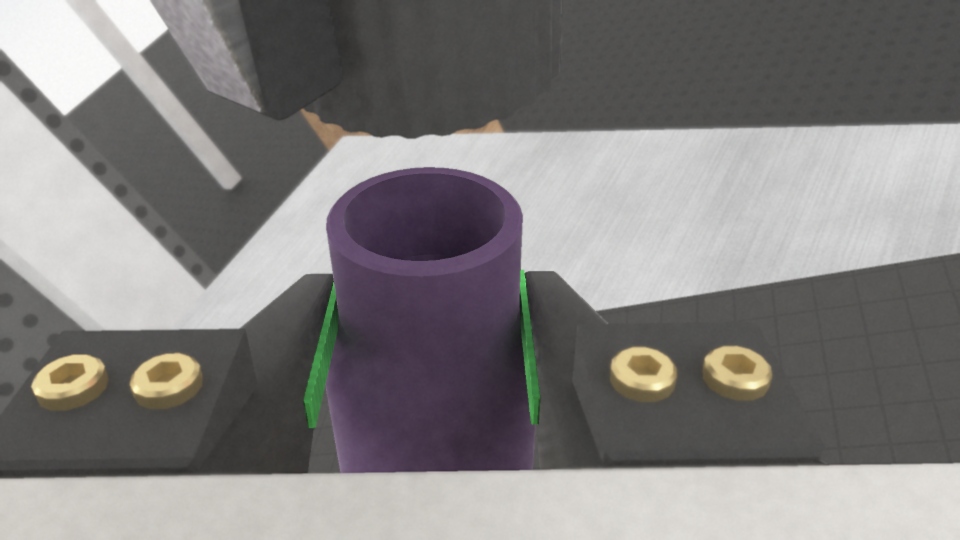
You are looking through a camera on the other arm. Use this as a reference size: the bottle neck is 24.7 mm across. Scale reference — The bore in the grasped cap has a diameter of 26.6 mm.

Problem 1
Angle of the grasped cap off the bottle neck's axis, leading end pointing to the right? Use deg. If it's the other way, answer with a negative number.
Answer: 4
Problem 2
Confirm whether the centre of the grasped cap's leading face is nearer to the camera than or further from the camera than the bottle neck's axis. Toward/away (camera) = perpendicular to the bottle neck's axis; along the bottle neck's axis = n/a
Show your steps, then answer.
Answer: Leading end at [425, 61], bottle neck at [424, 213]
Gap along the axis ≈ 18.6 mm
Pushed straight on, it lands at [431, 201]
Its miss has a component of 11.2 px further from the camera
Scale that way ≈ 4.2 px/mm
Offset = 11.2 / 4.2 = 2.7 mm
=> Further
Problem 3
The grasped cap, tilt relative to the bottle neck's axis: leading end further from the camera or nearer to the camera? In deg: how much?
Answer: 7° further
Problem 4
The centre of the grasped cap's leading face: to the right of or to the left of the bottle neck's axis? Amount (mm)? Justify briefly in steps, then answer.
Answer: Leading end at [425, 61], bottle neck at [424, 213]
Gap along the axis ≈ 18.6 mm
Pushed straight on, it lands at [431, 201]
Its miss has a component of 7.5 px to the right
Scale that way ≈ 7.89 px/mm
Offset = 7.5 / 7.89 = 1.0 mm
=> 1.0 mm right
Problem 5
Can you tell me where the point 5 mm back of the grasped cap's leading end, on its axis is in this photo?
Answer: [420, 19]
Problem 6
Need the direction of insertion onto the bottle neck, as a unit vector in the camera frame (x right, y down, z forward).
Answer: [0.00, 0.80, 0.60]
